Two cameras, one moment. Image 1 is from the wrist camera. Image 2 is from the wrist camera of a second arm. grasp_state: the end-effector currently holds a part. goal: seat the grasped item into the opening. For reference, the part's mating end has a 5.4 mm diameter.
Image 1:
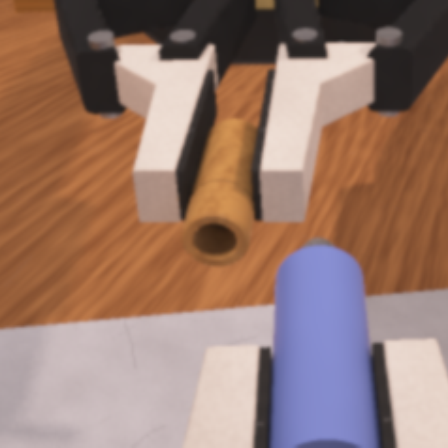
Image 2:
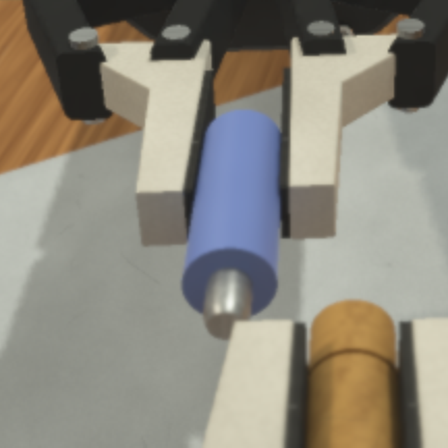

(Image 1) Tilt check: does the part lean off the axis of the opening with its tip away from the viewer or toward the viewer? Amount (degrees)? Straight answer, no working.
3° away
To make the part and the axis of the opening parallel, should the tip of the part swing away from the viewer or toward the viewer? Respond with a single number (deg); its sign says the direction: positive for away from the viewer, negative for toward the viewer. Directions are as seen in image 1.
-3
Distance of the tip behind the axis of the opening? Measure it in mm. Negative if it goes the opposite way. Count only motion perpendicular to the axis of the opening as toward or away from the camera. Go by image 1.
-1.7
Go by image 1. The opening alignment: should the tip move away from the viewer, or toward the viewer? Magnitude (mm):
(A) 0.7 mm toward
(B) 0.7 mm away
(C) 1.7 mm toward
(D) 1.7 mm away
D
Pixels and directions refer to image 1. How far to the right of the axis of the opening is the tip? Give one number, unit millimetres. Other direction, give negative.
14.2
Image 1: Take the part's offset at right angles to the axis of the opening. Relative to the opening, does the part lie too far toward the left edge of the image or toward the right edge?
It lies too far toward the right edge.
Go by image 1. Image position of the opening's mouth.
[215, 241]
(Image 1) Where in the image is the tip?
[318, 250]
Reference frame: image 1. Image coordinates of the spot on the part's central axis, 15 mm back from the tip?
[321, 335]
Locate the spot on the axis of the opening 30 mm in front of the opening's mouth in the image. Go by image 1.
[172, 442]
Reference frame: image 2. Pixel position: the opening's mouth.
[352, 330]
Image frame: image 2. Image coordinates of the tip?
[225, 326]
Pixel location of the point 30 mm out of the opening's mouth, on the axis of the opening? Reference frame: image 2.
[352, 165]
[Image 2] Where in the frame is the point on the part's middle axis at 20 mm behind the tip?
[237, 204]
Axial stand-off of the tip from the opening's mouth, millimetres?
1.2 mm
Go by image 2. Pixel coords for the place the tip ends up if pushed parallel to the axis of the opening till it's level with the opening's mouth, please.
[224, 334]
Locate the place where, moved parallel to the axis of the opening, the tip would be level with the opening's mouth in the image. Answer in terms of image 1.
[318, 244]
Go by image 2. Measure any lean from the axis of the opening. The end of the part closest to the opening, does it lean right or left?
It leans right.
